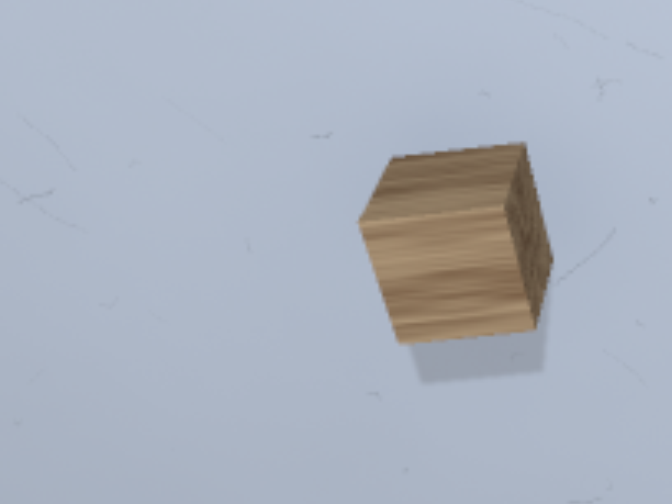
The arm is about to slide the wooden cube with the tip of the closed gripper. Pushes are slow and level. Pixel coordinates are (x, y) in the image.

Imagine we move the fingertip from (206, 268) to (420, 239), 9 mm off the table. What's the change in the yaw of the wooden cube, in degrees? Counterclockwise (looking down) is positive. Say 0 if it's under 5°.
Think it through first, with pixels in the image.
In the image, it goes mostly right.
The center of mass is at (462, 242). Projected to the push's height, it's at (465, 233).
The push's line passes through the center of mass.
Pushing right, through the center of mass, slides it with almost no turn.
Answer: 0
